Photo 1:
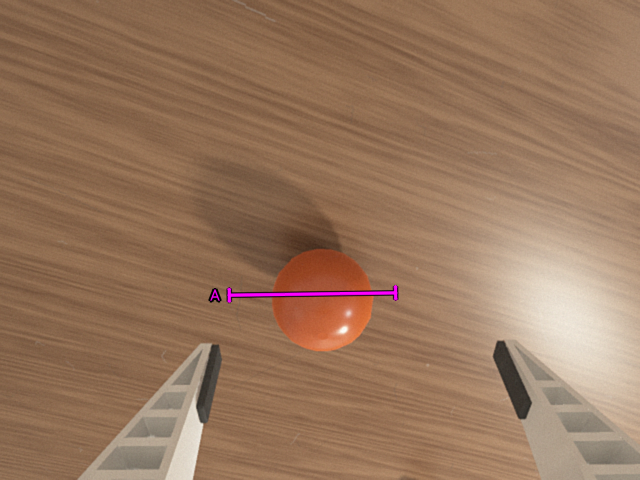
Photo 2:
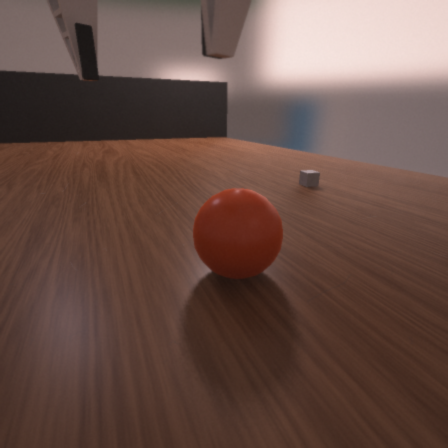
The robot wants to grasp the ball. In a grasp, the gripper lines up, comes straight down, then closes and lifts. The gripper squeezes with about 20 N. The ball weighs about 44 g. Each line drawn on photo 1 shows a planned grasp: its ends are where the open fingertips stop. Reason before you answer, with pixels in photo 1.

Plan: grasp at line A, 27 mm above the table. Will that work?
Open fingertips: [229, 295] and [395, 292]
Way in: clear.
The fingers overlap it by 25 mm from their tips.
Width at the pads: 51 mm
Once gripped, the pads press on it about 10° from head-on.
Weight: about 44 g
Center of mass: [322, 299], 5 mm horizontally from the middle of where it's gripped
The pads can hold that.
Answer: Yes.
